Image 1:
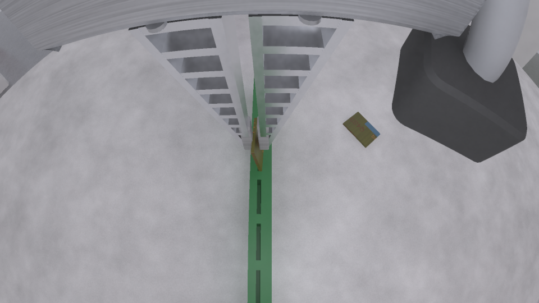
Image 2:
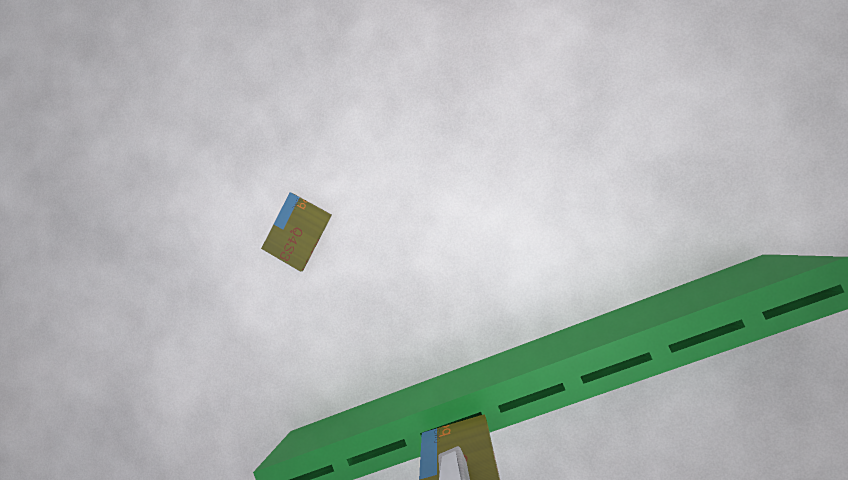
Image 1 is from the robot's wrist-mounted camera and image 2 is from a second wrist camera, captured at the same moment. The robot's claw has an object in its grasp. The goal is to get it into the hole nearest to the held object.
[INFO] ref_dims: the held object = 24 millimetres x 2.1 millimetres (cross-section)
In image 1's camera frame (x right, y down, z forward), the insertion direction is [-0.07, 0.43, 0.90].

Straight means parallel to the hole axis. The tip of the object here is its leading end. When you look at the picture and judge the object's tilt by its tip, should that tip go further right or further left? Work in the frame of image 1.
The tip should go further left.

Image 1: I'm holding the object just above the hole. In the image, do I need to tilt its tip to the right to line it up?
No

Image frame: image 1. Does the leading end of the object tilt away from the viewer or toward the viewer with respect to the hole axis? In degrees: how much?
away, 1 degree

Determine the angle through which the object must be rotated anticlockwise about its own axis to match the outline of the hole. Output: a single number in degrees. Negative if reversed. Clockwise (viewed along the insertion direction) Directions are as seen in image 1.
+3

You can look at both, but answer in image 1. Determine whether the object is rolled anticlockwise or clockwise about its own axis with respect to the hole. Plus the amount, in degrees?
clockwise, 3 degrees

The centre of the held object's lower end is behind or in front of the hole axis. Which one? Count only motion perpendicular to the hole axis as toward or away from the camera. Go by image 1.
in front

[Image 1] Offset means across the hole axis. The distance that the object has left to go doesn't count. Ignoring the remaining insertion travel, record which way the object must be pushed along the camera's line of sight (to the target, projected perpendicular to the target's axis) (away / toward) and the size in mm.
Away, 1.6 mm

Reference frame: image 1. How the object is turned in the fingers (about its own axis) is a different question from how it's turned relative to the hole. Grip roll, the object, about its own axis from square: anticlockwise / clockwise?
clockwise
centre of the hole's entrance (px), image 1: (259, 155)
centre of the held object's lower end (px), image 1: (261, 155)
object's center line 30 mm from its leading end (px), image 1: (254, 135)
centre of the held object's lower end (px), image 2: (453, 425)
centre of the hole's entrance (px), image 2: (451, 426)
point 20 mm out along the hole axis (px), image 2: (449, 466)
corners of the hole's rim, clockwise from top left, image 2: (419, 433), (481, 411), (484, 418), (422, 440)
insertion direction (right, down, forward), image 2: [0.12, 0.02, 0.99]
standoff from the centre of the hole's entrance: 2.9 mm
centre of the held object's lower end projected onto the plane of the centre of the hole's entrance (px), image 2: (454, 420)
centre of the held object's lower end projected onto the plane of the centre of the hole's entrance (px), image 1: (261, 157)

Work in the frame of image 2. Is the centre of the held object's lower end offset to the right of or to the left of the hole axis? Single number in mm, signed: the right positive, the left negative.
+0.9

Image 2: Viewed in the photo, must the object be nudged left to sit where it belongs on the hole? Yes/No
Yes

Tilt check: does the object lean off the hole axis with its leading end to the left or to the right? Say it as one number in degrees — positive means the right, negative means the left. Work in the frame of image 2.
-5

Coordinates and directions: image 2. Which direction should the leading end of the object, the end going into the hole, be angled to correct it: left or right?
right
